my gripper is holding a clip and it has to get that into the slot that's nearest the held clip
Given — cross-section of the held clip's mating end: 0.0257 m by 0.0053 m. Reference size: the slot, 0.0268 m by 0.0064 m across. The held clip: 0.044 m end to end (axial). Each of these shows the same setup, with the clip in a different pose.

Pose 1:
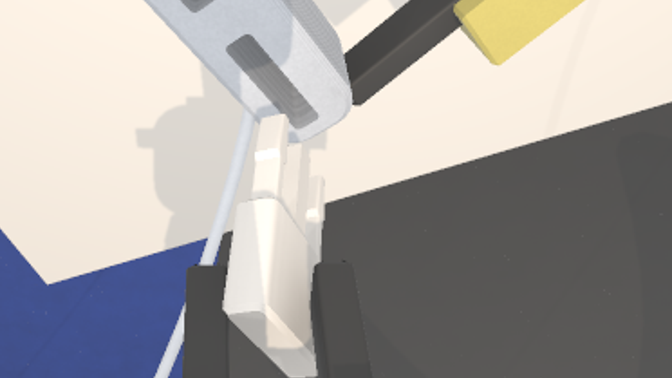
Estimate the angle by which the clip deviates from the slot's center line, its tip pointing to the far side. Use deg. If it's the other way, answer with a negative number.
-10
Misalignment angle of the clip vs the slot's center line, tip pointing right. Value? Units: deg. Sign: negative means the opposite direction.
9
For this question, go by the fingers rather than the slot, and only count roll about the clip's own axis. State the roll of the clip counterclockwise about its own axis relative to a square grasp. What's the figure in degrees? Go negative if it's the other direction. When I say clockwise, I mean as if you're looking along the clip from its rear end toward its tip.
26
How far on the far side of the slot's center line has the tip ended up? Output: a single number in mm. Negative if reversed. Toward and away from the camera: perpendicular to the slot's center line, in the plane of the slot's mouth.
8.6
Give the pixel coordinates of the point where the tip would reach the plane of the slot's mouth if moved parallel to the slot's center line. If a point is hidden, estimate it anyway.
[290, 115]

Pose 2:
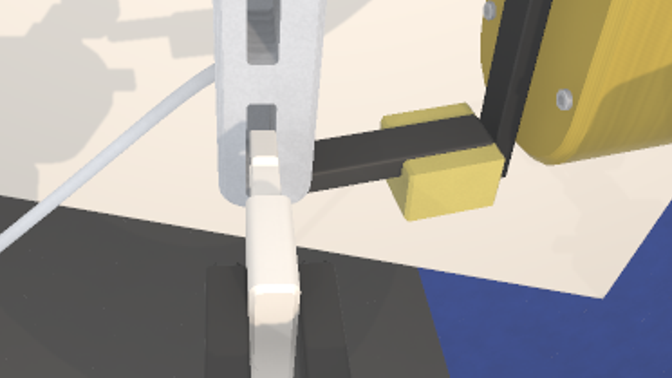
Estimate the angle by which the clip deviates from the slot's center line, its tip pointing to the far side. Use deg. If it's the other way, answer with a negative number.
0
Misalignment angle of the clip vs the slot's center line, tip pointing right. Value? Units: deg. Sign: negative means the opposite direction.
0
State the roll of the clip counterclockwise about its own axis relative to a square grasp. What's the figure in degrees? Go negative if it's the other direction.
0
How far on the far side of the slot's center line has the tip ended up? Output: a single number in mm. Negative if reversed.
0.0
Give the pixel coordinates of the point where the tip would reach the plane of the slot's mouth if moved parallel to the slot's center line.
[260, 153]
